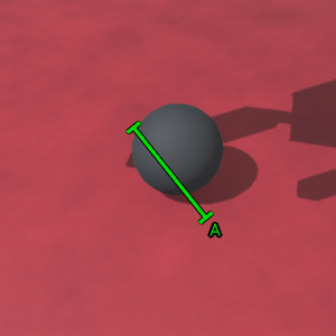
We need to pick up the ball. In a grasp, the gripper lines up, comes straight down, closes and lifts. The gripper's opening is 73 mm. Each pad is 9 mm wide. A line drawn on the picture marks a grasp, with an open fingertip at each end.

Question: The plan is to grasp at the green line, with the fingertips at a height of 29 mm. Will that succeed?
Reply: No.
